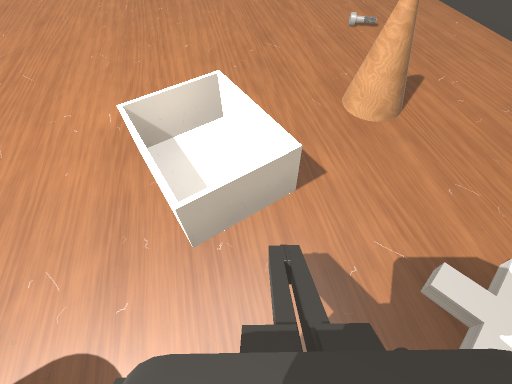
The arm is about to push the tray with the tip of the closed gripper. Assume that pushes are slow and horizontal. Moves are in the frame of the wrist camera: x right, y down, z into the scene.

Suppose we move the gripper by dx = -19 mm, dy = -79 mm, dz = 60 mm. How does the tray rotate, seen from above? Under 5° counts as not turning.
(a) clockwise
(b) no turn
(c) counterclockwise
c

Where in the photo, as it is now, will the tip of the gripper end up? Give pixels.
(252, 140)

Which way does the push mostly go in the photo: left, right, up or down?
up

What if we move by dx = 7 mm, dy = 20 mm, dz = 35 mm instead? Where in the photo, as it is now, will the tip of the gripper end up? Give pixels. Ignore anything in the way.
(287, 271)

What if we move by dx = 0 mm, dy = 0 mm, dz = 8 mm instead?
(282, 251)

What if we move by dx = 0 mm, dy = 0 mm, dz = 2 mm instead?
(283, 254)

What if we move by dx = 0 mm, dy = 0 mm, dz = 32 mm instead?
(278, 244)

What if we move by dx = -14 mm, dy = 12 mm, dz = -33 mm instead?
(260, 297)

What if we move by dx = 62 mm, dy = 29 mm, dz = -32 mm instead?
(422, 331)
